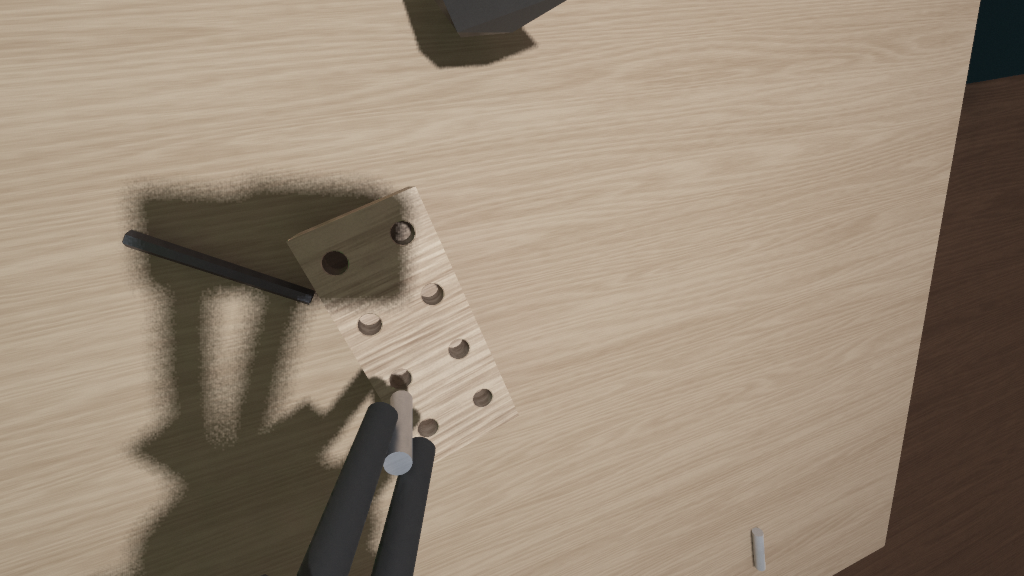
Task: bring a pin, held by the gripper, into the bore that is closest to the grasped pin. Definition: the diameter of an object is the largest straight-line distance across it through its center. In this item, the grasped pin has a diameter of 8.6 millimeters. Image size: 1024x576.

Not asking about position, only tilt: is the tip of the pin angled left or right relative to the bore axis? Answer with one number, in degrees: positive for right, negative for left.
7
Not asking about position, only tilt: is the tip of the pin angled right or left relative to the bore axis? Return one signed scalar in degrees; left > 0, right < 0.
-7
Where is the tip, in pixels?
(401, 400)
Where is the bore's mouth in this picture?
(400, 379)
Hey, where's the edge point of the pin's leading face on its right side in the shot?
(412, 398)
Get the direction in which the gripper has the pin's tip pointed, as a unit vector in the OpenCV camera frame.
[-0.20, -0.29, 0.94]
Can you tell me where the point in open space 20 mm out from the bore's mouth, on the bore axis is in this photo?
(405, 402)
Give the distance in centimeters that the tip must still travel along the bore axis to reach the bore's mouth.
1.47 cm
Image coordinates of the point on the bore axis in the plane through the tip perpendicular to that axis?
(403, 396)
